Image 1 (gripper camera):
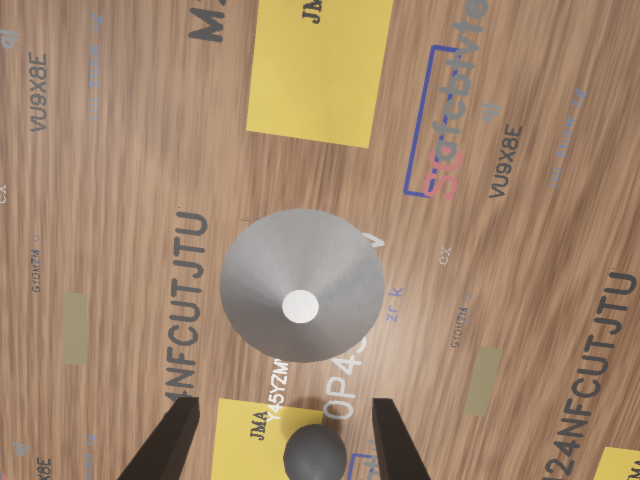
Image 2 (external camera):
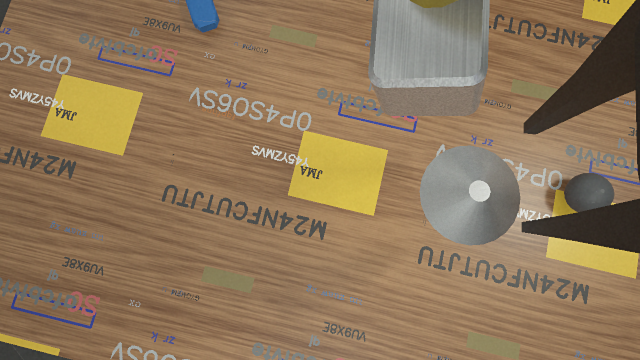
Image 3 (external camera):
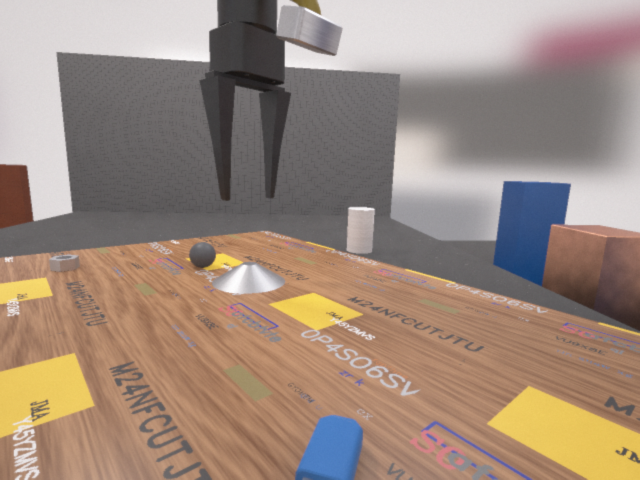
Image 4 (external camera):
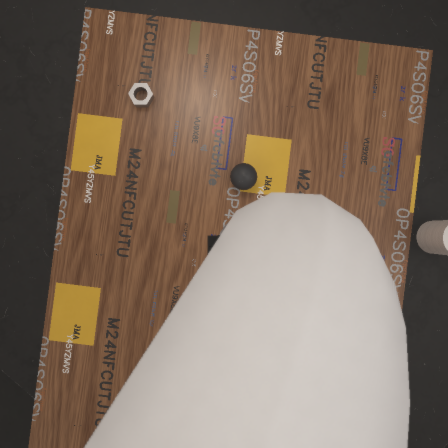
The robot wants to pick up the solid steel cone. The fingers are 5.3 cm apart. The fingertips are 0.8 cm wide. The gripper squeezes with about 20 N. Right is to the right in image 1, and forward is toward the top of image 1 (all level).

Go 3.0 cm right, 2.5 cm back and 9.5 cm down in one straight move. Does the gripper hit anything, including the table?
Yes
